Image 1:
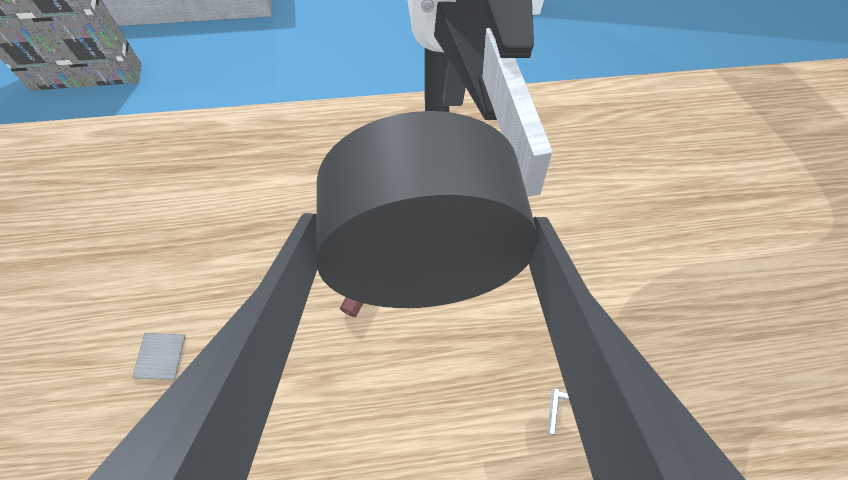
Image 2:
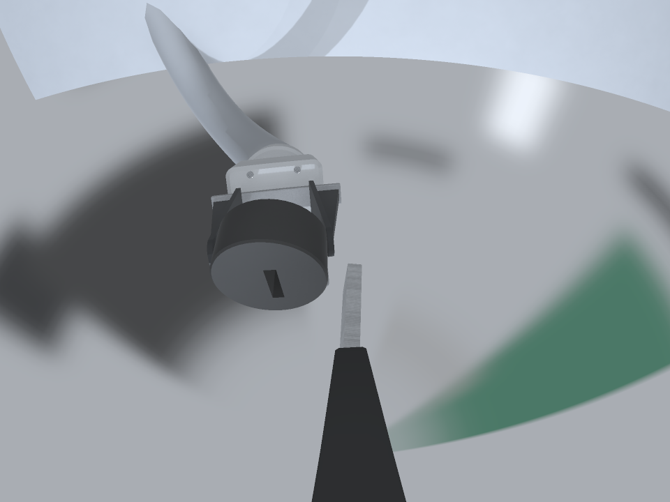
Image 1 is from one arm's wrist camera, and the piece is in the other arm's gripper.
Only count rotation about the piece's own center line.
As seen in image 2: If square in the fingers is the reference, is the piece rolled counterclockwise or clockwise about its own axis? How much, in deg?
Clockwise, 7 degrees
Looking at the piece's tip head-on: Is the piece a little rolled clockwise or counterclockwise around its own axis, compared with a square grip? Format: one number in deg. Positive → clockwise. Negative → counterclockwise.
-7
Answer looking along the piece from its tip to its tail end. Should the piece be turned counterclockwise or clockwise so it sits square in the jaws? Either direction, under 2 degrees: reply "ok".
Clockwise
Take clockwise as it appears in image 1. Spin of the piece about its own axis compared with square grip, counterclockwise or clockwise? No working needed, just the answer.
Counterclockwise
